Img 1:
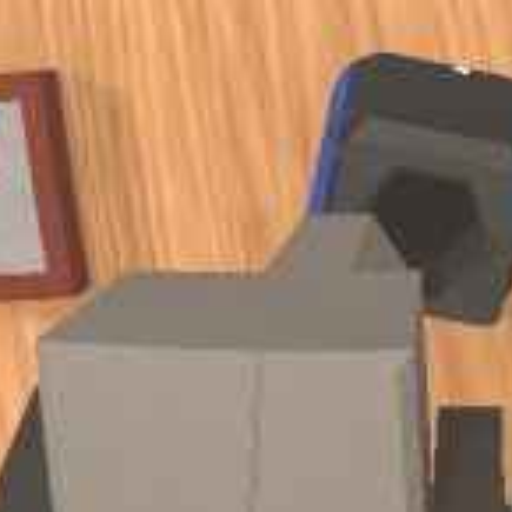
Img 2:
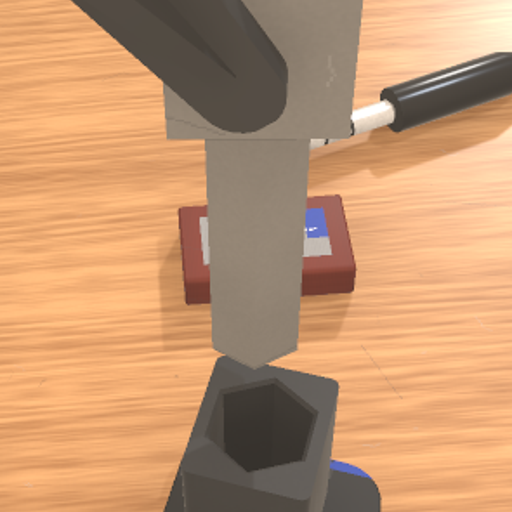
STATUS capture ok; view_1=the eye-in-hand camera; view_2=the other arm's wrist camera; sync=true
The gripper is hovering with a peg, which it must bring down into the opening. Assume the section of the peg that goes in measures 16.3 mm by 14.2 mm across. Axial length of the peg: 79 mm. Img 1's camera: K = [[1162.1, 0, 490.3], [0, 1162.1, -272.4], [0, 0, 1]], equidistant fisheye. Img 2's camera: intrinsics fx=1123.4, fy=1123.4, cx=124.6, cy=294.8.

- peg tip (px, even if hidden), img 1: (341, 267)
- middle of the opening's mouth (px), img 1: (422, 235)
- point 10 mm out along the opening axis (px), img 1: (420, 249)
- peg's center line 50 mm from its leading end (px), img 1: (290, 388)
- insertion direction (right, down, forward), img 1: [-0.04, 0.25, 0.97]
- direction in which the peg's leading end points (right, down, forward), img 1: [-0.04, 0.25, 0.97]
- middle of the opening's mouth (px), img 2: (261, 424)
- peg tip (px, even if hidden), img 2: (254, 332)
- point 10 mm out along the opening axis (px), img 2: (262, 391)
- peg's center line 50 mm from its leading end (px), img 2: (257, 110)
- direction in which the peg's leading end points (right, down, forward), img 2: [0.08, 0.63, 0.77]
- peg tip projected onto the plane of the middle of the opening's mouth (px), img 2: (254, 377)
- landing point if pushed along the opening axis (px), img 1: (349, 246)

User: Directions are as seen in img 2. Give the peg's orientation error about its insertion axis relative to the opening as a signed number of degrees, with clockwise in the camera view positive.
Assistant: -14°

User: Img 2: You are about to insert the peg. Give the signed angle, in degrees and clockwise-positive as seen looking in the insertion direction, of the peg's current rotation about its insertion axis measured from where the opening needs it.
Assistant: -14°

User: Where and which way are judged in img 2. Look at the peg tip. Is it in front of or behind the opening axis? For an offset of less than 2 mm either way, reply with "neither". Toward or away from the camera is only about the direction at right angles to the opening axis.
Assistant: behind

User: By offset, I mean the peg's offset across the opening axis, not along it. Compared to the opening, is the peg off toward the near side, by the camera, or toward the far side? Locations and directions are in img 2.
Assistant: Toward the far side, 9.8 mm.
